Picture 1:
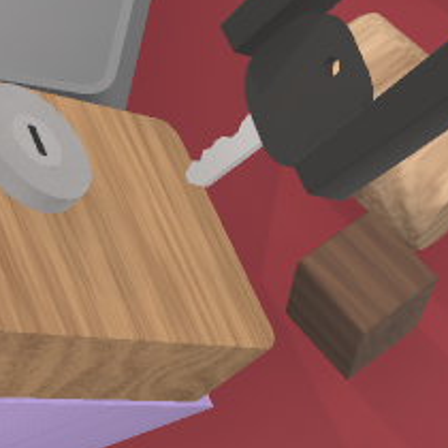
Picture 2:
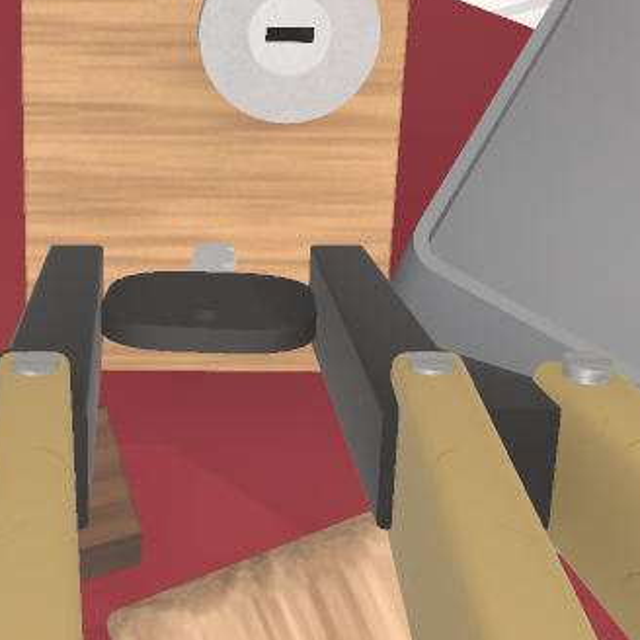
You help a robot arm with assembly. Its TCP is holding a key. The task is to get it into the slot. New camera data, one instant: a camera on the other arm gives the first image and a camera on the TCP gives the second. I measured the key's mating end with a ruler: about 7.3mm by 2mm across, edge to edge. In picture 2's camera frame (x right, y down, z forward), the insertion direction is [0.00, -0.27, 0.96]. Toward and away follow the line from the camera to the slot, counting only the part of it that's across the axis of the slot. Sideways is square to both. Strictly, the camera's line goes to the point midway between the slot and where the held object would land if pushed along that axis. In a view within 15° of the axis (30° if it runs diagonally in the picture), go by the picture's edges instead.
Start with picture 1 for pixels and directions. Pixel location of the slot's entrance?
(37, 140)
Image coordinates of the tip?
(190, 178)
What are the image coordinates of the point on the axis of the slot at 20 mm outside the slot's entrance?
(101, 80)
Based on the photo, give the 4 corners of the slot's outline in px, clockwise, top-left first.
(26, 124), (34, 126), (47, 156), (39, 154)
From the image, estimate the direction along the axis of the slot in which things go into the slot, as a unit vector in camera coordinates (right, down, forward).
[-0.64, 0.55, 0.54]
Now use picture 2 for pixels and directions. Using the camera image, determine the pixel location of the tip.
(218, 248)
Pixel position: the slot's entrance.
(289, 34)
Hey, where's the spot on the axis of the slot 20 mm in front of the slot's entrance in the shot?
(307, 55)
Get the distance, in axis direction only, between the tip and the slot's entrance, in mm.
9.0 mm
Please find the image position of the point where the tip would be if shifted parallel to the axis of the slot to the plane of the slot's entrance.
(215, 230)
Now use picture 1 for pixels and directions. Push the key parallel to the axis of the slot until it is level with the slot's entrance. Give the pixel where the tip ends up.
(161, 202)
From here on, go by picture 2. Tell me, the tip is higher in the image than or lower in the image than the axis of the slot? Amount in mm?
Lower, 32.9 mm
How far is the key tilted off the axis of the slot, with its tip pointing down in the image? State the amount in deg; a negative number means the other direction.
+6
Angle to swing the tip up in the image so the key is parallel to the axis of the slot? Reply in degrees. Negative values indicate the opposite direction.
+6
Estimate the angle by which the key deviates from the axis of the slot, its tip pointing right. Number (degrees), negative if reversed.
+6
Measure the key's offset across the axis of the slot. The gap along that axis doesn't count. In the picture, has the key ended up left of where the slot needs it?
Yes
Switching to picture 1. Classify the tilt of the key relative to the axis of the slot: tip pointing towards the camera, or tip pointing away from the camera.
Away
